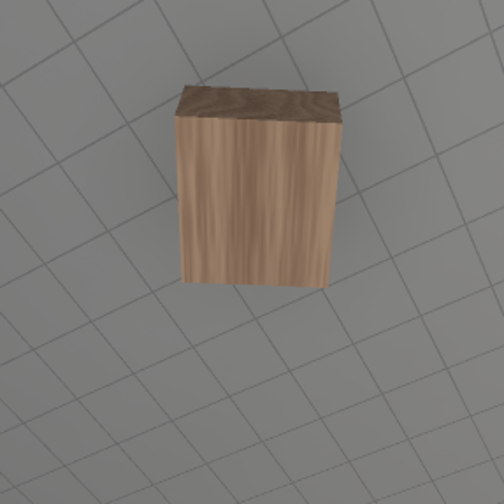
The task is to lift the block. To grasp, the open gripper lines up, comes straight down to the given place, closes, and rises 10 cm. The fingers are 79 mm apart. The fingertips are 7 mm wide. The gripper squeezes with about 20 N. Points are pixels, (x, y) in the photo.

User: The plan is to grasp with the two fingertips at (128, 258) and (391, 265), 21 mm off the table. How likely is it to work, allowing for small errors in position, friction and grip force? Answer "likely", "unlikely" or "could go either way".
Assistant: likely
